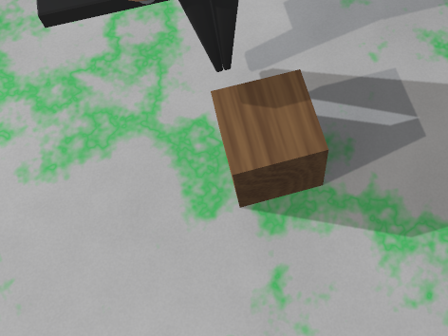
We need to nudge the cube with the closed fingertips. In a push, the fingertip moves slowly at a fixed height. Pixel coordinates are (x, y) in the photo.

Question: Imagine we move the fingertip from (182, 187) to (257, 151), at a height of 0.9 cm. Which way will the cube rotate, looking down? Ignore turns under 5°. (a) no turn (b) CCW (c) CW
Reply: a
